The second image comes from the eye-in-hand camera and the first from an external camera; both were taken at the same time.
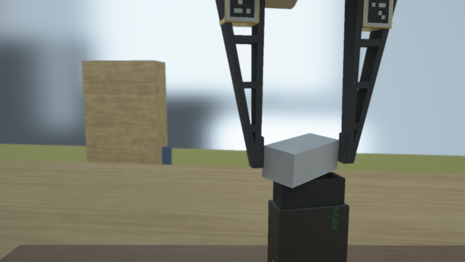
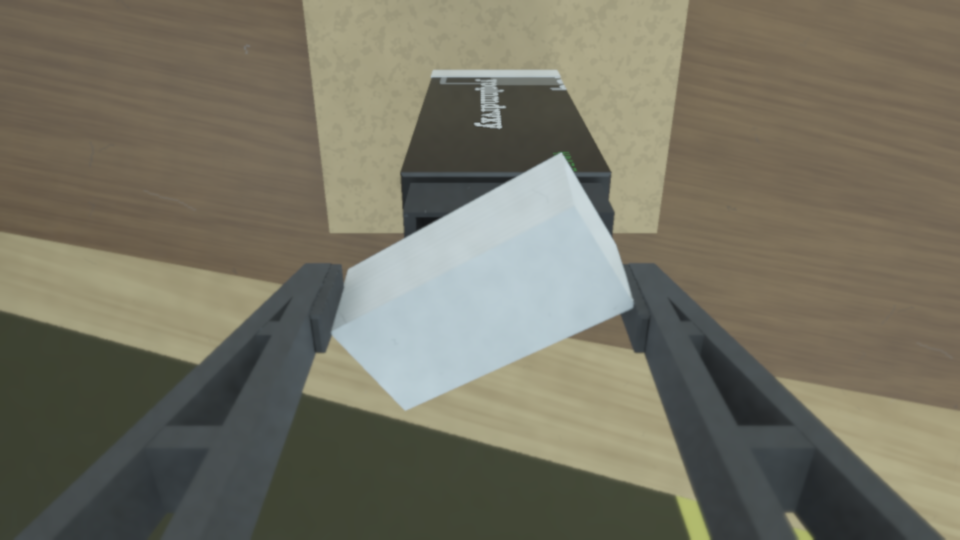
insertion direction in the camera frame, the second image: [0.00, -0.46, 0.89]
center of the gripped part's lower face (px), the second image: (480, 256)
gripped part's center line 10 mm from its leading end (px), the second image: (480, 290)
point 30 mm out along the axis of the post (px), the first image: (310, 123)
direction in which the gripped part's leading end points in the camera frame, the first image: [-0.03, 0.97, 0.25]
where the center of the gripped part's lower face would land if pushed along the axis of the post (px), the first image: (300, 177)
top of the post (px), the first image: (308, 176)
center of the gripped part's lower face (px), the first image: (300, 173)
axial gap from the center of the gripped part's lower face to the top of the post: 2.4 mm
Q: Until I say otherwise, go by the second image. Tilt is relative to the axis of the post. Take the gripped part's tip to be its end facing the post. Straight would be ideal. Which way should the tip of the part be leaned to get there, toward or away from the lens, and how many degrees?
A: Away from the lens, 7°
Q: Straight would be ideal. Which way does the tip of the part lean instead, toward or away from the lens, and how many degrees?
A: Toward the lens, 7°
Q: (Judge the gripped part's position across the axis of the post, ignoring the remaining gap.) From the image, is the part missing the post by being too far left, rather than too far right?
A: Yes
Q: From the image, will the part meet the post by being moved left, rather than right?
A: No
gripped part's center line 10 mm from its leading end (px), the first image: (302, 155)
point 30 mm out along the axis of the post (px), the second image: (516, 345)
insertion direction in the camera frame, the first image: [0.00, 0.99, 0.13]
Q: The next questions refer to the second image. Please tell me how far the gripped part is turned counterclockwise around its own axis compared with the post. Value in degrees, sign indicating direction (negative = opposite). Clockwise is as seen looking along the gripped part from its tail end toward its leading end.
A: 32
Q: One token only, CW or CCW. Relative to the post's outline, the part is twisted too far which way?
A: CCW
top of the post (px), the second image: (508, 250)
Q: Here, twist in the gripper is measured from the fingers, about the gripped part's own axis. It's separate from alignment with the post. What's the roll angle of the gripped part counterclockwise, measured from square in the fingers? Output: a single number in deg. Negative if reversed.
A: 32
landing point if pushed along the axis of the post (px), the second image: (480, 250)
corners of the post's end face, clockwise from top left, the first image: (273, 175), (332, 171), (345, 178), (282, 182)
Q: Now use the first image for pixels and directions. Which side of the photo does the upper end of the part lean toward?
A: The right.
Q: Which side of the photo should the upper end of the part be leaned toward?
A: The left.
